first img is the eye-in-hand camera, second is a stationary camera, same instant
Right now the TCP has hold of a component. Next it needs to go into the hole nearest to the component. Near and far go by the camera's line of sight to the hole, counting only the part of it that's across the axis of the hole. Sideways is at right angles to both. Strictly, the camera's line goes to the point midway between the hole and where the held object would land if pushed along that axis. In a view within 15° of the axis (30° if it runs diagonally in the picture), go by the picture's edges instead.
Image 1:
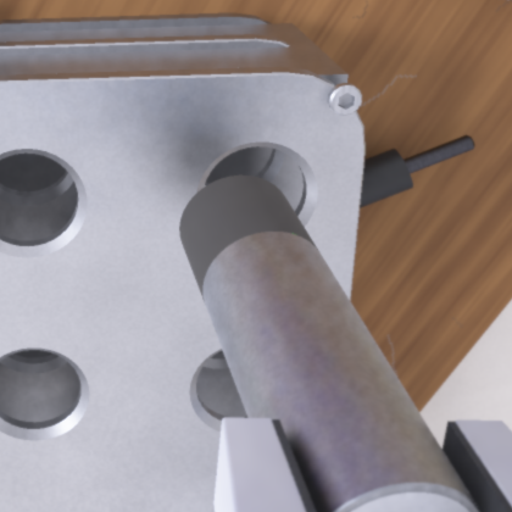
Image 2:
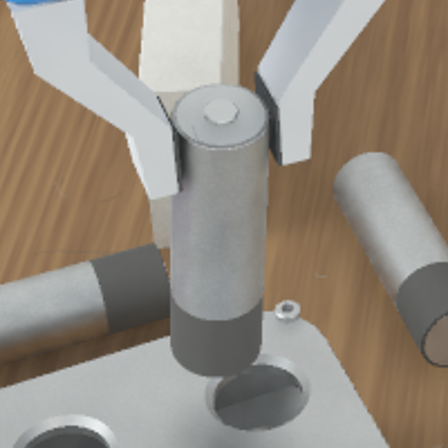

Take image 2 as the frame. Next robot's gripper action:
Swing the component's back end 4.7° to the left and 4.1° further from the camera, pivoting on its tip. Move the component 8.6 mm to the right. Then guide it straight in.
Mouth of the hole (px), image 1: (256, 198)
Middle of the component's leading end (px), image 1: (234, 223)
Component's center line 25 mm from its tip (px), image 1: (276, 307)
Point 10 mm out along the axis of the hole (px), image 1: (268, 220)
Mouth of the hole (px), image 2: (257, 391)
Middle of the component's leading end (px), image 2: (216, 343)
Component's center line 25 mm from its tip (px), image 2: (217, 266)
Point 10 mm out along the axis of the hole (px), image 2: (254, 360)
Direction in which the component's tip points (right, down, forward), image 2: [-0.05, 0.82, 0.57]
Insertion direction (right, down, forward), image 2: [0.04, 0.86, 0.52]
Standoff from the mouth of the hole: 16.1 mm
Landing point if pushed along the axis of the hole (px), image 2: (221, 394)
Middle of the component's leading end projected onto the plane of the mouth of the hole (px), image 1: (217, 186)
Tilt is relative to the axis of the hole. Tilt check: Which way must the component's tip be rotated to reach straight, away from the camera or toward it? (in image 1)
The tip must be rotated 6.2° away from the camera.
